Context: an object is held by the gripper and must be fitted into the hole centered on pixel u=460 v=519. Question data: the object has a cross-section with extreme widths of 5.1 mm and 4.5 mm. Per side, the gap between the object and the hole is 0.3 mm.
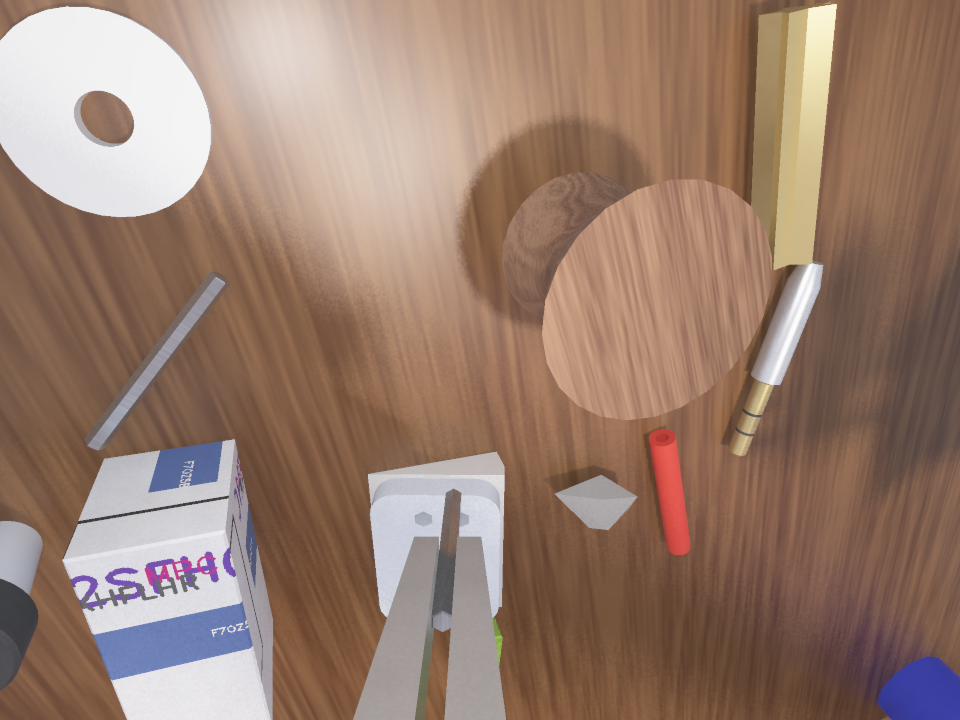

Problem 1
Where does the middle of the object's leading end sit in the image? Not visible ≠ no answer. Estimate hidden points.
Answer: [453, 496]

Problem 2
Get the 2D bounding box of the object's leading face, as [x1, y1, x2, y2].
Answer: [445, 488, 461, 503]

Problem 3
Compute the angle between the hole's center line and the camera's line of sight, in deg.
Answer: 41 degrees

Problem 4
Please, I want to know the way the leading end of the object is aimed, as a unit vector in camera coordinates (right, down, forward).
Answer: [0.00, -0.25, 0.97]

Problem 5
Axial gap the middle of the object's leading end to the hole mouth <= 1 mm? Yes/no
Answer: yes

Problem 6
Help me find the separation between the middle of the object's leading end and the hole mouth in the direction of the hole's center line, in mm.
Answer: 0.6 mm

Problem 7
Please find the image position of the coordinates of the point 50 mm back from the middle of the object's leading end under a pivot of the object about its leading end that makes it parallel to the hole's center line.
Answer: [442, 646]

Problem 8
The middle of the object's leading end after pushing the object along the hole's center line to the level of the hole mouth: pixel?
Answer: [453, 494]

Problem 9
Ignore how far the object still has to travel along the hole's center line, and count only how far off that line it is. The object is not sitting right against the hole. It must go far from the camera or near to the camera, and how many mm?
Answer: Far from the camera, by 9.1 mm.

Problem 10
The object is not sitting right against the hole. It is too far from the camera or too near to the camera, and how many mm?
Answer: Too near to the camera, by 9.1 mm.

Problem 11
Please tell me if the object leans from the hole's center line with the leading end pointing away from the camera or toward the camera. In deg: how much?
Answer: away, 12 degrees

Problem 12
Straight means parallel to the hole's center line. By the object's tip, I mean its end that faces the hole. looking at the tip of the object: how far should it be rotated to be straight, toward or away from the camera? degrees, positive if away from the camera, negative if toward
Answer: -12°

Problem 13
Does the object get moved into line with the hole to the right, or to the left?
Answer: right

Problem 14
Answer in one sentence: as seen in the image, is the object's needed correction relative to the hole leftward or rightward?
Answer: Its needed correction is rightward.

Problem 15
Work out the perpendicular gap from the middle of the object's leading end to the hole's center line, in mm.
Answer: 9.4 mm
